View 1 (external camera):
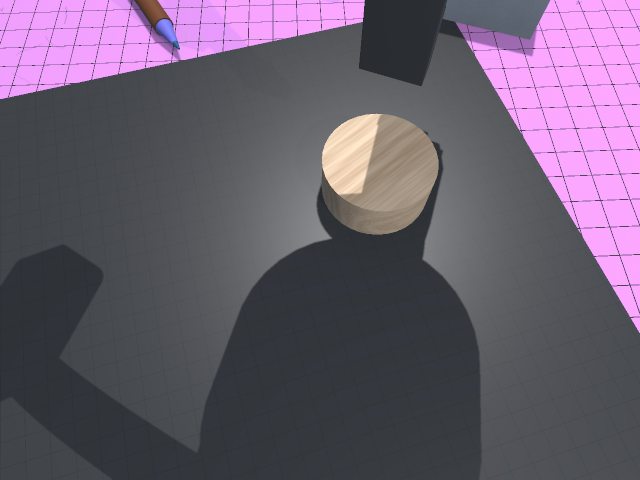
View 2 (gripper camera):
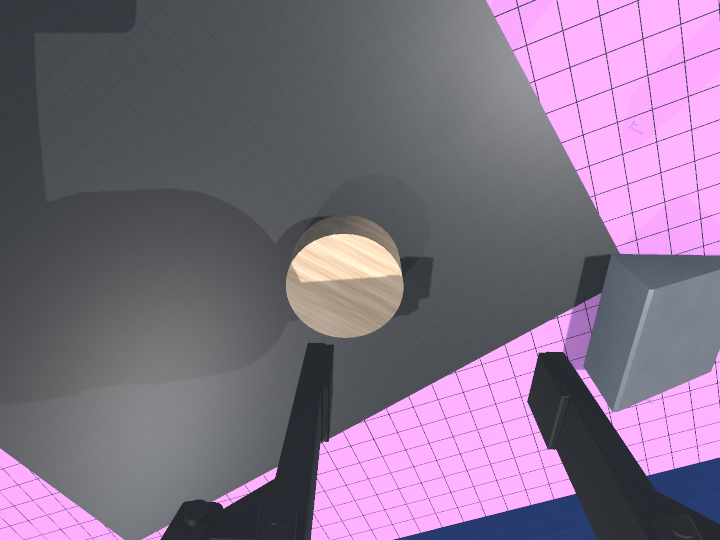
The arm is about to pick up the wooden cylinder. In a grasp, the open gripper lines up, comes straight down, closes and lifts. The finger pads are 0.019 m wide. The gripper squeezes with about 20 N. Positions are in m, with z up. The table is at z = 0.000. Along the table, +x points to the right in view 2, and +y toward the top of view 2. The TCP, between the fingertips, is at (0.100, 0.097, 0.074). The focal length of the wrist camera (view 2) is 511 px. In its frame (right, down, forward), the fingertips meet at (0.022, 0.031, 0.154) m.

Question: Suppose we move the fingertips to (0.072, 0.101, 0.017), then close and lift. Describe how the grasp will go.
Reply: It's held firmly, and lifts cleanly.

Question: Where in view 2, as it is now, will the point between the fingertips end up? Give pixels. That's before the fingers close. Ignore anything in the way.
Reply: (344, 276)

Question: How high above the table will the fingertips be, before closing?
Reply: 0.017 m
